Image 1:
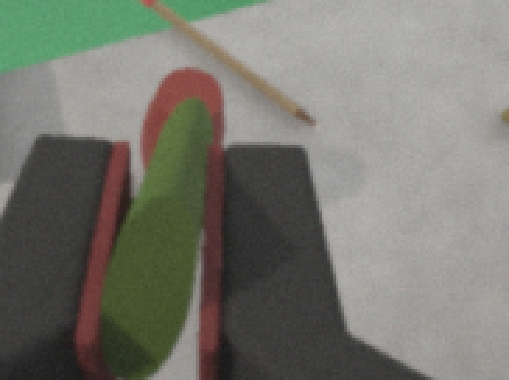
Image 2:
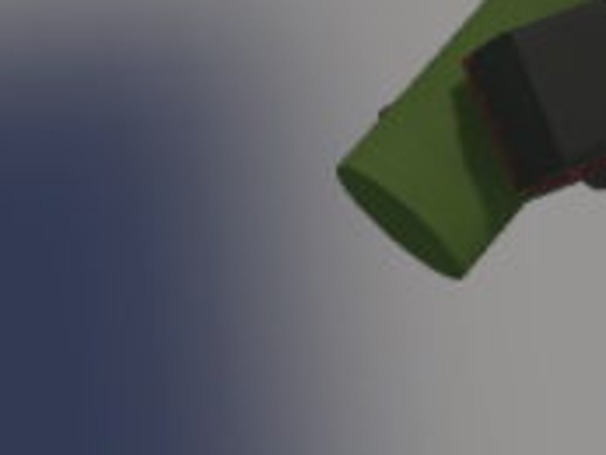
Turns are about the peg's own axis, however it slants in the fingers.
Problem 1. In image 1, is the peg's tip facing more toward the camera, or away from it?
Away

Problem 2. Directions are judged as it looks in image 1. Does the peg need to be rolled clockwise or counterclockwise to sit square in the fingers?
Counterclockwise
